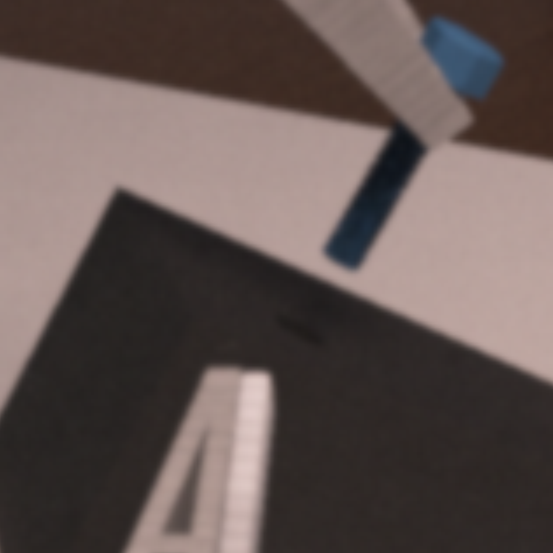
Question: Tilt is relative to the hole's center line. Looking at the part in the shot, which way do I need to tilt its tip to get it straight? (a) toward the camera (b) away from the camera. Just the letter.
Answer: a
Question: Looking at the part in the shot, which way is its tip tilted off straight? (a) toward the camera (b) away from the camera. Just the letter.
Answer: b
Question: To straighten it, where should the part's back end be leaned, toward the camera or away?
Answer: It should be leaned away from the camera.
